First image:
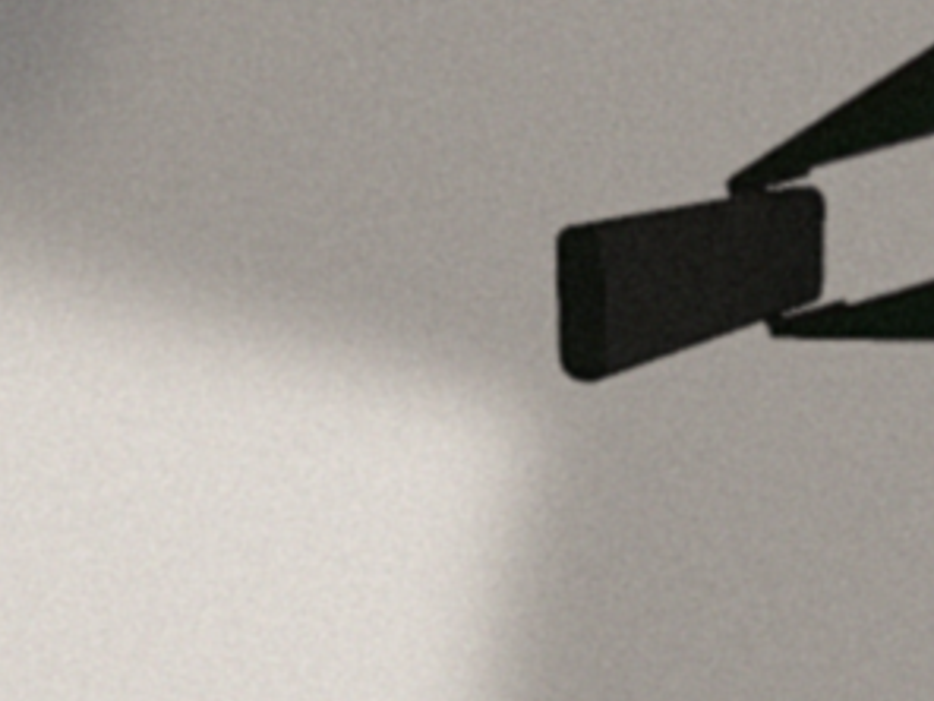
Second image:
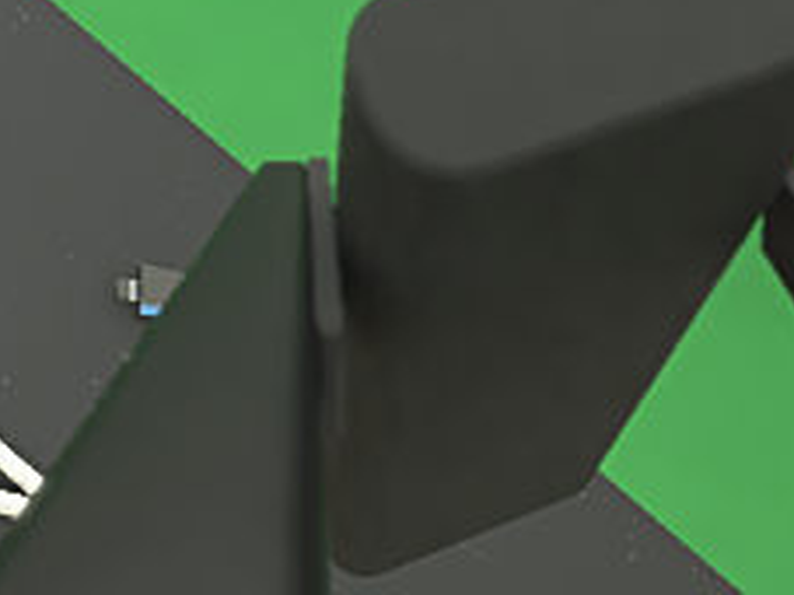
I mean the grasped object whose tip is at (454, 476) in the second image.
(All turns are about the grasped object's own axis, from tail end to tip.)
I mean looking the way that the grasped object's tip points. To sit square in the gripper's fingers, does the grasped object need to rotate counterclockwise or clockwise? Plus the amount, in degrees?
Clockwise, 19 deg

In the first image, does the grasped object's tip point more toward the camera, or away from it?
Toward
